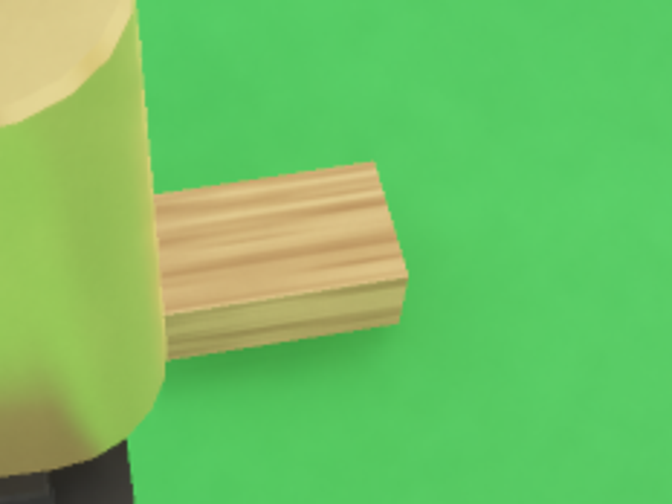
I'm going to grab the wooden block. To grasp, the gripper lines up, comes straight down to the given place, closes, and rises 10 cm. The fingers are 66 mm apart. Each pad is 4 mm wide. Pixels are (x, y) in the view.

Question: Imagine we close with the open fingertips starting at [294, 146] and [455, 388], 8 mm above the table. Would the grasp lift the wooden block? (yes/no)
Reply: yes
